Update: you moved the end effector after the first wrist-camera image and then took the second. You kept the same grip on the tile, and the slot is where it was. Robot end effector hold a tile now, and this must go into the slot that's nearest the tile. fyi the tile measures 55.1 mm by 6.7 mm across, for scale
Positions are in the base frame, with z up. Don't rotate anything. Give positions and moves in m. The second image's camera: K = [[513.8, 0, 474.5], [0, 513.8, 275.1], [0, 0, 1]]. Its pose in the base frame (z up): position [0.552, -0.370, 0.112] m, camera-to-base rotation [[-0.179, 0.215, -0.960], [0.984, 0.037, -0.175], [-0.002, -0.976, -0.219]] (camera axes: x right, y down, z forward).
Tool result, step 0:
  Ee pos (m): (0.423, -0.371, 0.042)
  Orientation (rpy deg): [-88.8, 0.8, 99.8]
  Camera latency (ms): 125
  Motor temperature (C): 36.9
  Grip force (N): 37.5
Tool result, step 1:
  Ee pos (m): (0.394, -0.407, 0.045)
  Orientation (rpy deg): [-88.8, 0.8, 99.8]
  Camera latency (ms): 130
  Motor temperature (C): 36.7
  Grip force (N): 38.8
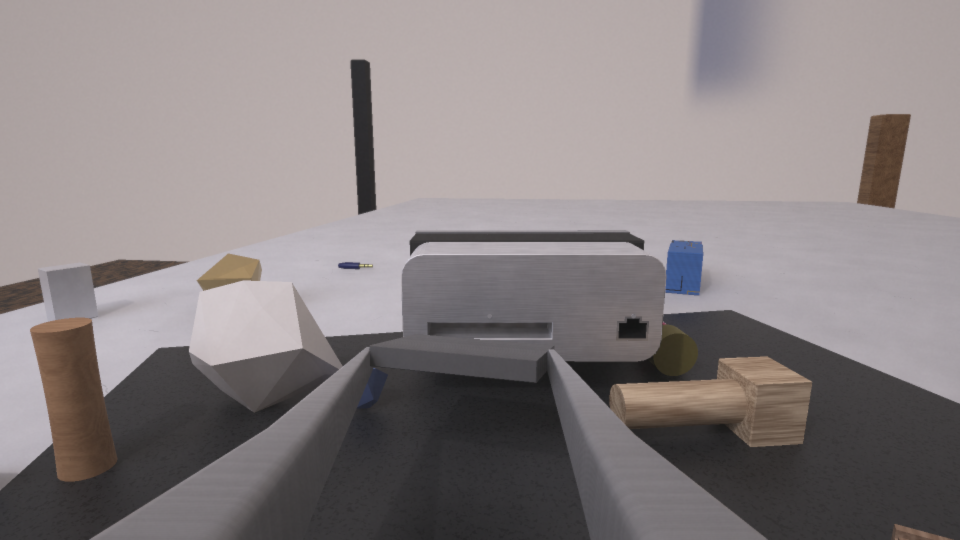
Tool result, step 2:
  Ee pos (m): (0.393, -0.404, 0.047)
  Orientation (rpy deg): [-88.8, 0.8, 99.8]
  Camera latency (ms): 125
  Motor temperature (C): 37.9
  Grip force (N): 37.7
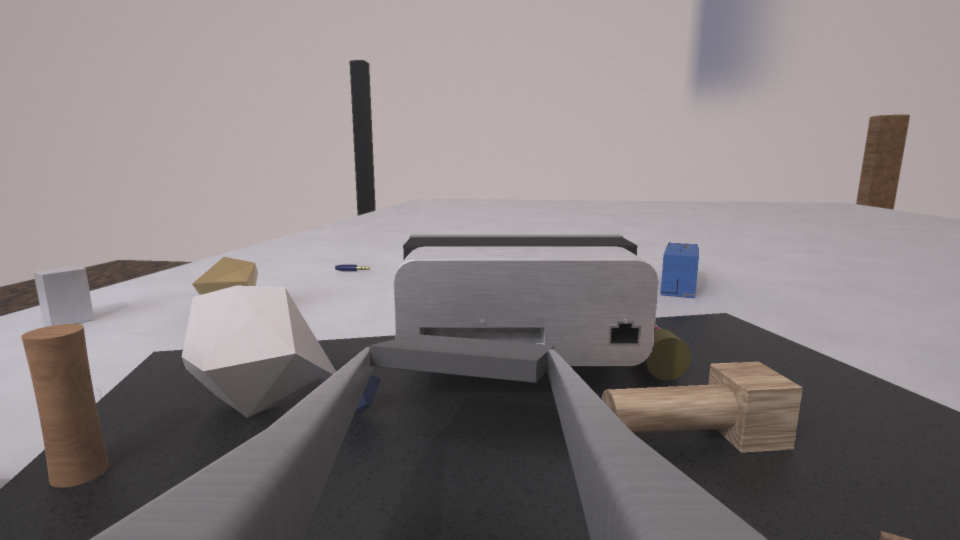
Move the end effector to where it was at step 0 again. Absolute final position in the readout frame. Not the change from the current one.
(0.423, -0.371, 0.042)
